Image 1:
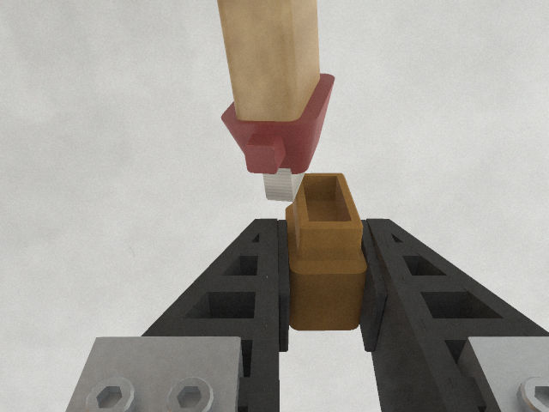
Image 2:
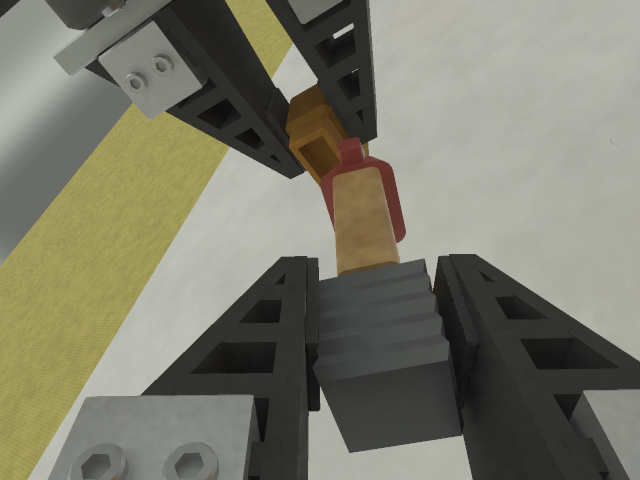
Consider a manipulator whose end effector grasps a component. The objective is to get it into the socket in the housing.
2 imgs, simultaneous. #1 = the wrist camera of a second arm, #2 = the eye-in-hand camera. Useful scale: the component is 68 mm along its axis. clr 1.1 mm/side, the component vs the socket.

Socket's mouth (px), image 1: (324, 196)
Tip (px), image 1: (289, 179)
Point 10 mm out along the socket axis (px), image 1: (327, 146)
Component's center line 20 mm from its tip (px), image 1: (279, 79)
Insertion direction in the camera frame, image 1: [0.00, 0.87, 0.49]
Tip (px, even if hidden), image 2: (359, 173)
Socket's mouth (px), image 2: (328, 167)
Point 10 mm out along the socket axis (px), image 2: (327, 192)
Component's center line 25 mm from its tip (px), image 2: (367, 229)
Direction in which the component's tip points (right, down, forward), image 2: [0.00, -0.57, 0.82]
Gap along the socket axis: 1.2 mm
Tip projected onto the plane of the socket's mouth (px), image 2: (359, 170)
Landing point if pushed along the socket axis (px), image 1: (289, 185)
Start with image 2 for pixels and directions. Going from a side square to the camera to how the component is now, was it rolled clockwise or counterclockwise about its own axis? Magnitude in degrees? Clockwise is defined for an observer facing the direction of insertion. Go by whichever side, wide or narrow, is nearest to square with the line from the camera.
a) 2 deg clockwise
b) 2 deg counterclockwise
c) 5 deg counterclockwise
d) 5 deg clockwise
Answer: c
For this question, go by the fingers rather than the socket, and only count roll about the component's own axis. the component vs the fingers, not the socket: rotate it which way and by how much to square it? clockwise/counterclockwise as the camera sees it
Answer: clockwise, 15°
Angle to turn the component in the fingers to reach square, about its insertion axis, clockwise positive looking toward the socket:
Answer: +15°
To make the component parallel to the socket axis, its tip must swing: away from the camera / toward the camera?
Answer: Toward
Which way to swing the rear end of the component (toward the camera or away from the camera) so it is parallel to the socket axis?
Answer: Away
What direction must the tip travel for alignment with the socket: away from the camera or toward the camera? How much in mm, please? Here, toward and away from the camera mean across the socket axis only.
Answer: 1.0 mm toward
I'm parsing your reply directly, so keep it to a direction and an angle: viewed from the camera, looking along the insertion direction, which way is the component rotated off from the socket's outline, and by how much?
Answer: clockwise 17°
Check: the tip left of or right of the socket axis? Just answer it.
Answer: Right
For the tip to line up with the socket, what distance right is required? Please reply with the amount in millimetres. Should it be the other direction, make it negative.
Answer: -7.8
